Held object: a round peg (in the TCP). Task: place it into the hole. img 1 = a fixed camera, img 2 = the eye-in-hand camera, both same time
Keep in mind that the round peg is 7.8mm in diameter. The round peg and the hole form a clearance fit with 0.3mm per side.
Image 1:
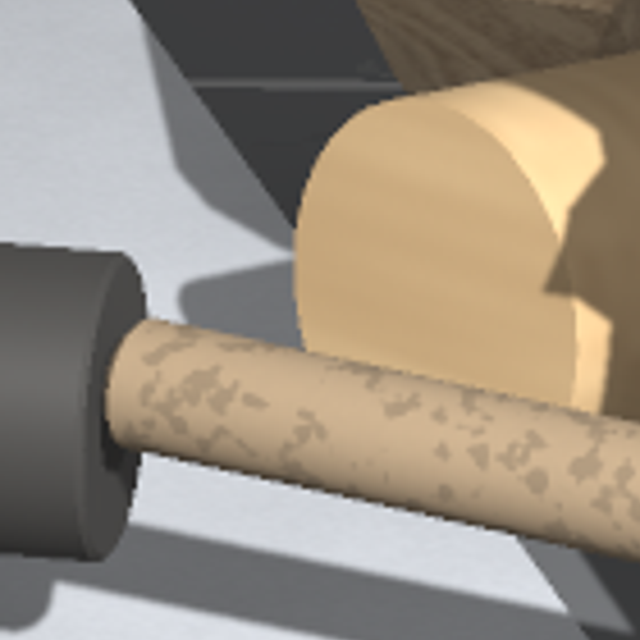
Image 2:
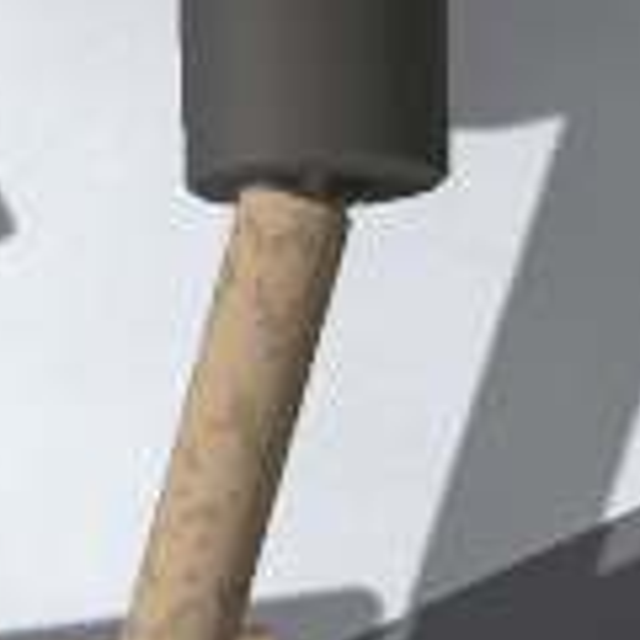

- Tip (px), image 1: (131, 381)
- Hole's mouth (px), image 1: (117, 408)
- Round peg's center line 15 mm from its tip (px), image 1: (361, 432)
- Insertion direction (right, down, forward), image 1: [-1.00, -0.09, 0.03]
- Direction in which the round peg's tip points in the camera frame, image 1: [-0.93, -0.20, 0.30]
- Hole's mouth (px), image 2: (317, 186)
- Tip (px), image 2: (299, 197)
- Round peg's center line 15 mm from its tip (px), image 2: (240, 414)
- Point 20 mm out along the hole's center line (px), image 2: (325, 480)
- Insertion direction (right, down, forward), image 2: [-0.03, -1.00, -0.09]
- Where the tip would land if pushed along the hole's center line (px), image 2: (298, 180)
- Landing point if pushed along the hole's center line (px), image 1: (112, 379)
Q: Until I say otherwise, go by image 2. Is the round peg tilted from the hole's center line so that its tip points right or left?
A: Right
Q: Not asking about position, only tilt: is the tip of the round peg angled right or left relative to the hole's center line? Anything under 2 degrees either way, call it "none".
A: Right
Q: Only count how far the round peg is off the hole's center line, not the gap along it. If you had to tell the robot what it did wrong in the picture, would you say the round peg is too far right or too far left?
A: I'd say it's too far left.
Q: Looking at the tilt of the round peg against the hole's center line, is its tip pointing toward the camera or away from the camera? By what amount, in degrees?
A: Toward, 0.7 degrees
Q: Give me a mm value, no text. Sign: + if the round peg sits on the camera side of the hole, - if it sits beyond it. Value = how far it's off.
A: 2.2
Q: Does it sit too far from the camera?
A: No.
